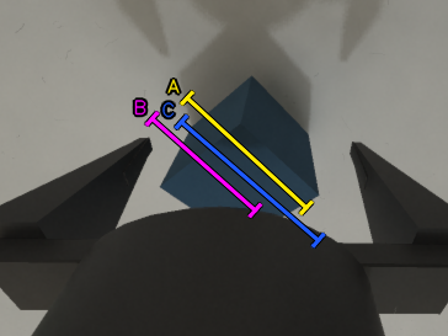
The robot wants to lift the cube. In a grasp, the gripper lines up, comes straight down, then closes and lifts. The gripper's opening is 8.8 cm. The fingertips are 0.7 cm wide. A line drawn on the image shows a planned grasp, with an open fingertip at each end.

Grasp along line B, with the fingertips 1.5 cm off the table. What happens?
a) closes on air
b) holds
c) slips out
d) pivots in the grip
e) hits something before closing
b
